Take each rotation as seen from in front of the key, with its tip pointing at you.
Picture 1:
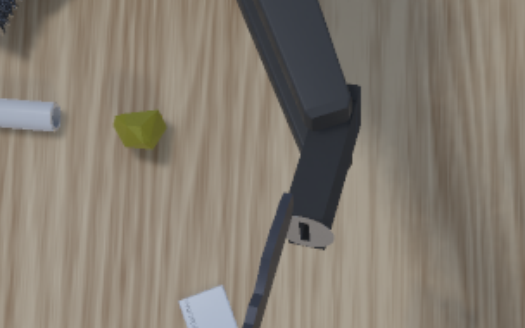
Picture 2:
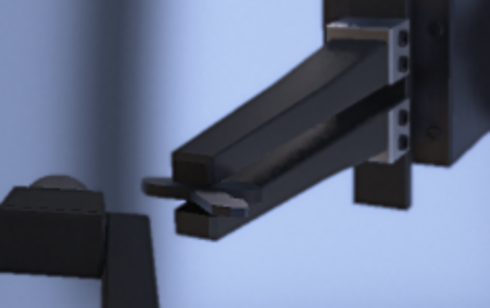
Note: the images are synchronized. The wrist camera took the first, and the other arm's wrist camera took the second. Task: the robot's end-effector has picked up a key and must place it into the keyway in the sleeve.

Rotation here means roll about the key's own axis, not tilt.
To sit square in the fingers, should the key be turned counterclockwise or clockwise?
counterclockwise
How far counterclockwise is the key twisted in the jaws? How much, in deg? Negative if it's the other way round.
-8.1
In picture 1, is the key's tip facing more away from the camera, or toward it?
away
